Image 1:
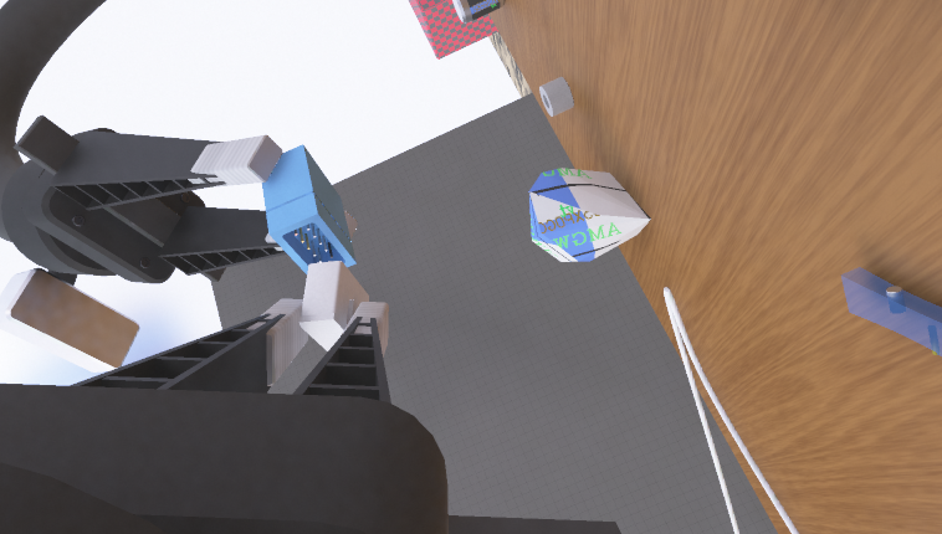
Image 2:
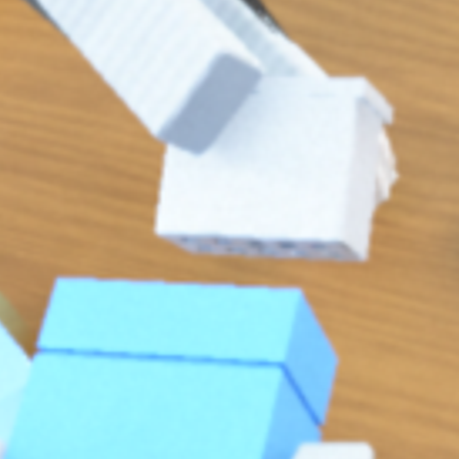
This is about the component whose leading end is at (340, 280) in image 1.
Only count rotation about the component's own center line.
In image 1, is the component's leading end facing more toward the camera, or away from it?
away

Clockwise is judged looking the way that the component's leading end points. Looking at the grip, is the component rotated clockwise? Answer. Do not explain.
no

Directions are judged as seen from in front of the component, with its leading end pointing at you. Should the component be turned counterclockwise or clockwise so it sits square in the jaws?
counterclockwise
